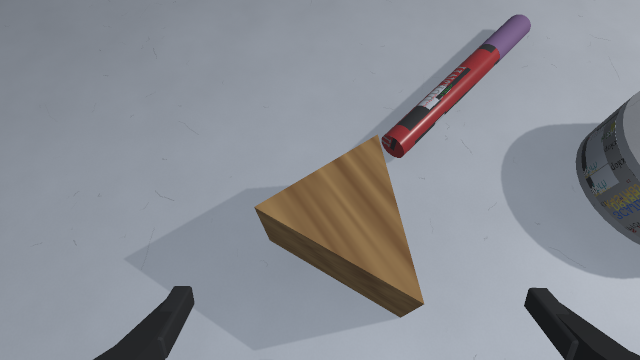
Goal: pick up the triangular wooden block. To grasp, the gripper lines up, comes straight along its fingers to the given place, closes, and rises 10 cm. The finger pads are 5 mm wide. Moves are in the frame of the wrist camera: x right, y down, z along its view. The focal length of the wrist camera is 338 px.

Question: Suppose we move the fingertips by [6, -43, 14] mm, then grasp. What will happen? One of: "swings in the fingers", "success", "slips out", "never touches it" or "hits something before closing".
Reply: never touches it

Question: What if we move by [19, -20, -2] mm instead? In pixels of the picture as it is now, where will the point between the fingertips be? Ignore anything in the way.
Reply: [420, 234]

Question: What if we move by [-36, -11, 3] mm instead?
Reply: [246, 259]

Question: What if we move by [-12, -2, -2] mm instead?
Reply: [320, 291]
